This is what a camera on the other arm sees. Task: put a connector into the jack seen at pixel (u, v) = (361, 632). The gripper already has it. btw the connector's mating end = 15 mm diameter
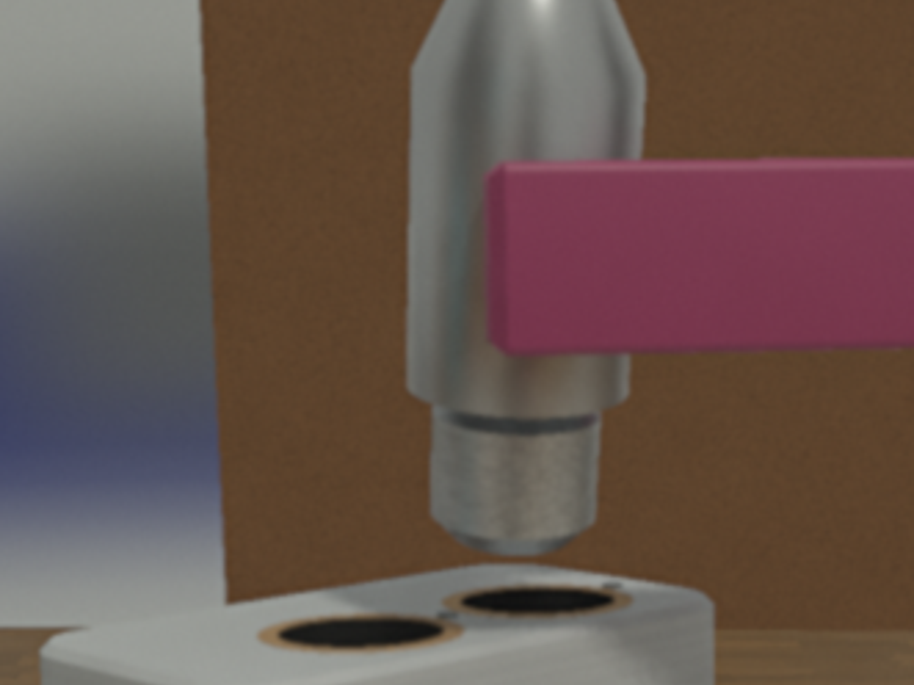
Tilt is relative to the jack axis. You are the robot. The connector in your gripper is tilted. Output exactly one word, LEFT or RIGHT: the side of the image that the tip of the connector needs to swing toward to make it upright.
RIGHT
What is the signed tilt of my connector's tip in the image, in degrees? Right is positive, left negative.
-2°
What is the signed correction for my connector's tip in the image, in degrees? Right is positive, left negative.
2°
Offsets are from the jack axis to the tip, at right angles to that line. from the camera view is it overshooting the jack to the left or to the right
to the right
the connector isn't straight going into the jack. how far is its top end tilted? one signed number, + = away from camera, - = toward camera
-11°
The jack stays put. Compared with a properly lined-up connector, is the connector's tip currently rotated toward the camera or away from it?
The tip is rotated 11° away from the camera.
